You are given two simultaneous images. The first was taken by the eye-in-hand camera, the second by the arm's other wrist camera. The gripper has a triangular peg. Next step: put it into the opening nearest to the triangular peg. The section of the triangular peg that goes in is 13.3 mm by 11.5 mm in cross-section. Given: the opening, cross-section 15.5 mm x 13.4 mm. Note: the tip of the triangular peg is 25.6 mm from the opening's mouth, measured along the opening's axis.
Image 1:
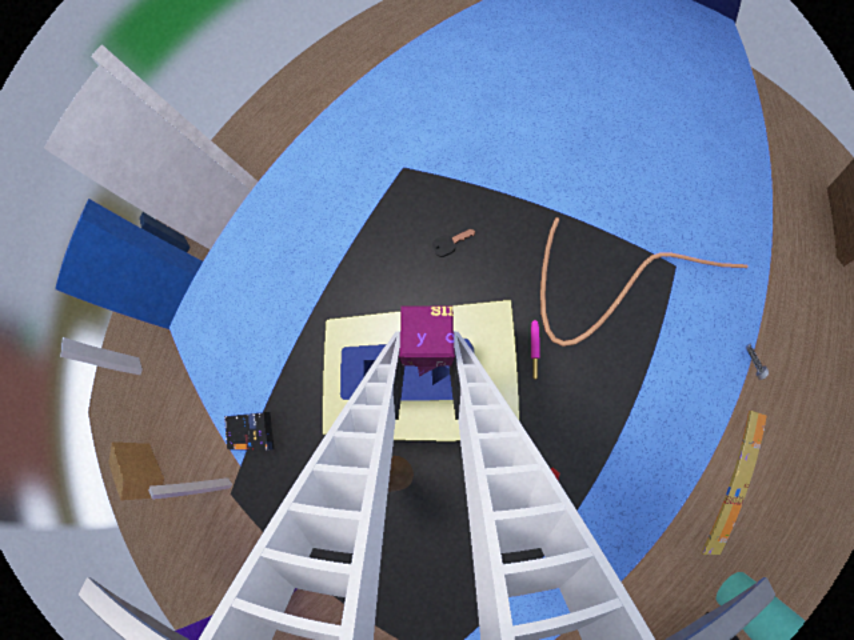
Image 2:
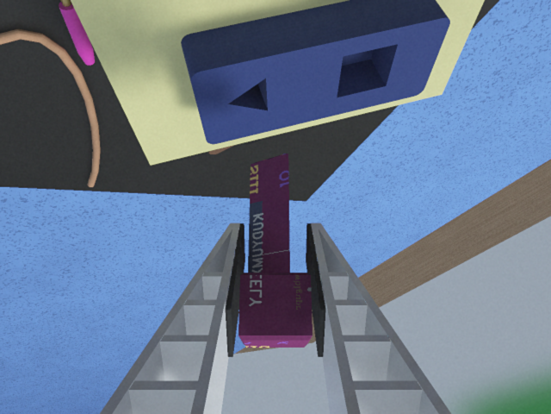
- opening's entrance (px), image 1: [439, 372]
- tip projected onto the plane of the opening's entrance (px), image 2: [254, 101]
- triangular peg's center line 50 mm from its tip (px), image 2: [275, 329]

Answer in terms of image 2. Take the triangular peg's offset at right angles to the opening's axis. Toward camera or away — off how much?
1.7 mm away from the camera.
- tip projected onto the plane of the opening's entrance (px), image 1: [439, 369]
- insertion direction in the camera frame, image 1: [0.28, 0.26, 0.93]
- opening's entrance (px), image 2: [253, 98]

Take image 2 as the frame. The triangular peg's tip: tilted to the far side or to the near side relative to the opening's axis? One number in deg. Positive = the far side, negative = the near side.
-2

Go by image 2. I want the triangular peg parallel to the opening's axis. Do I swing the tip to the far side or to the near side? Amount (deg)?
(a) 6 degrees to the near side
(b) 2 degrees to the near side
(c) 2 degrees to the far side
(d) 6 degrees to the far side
c
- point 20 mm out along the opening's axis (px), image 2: [270, 144]
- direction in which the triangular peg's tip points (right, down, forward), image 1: [0.00, 0.35, 0.94]
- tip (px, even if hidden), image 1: [426, 364]
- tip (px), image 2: [275, 162]
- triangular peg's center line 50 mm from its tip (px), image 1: [426, 333]
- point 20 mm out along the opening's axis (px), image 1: [430, 368]

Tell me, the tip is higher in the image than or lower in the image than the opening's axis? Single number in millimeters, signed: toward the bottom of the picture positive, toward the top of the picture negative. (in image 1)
-1.7

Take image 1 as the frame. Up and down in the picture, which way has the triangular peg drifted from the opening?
Up

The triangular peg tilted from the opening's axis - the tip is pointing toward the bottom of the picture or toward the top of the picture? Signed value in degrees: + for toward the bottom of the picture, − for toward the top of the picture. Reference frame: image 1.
5
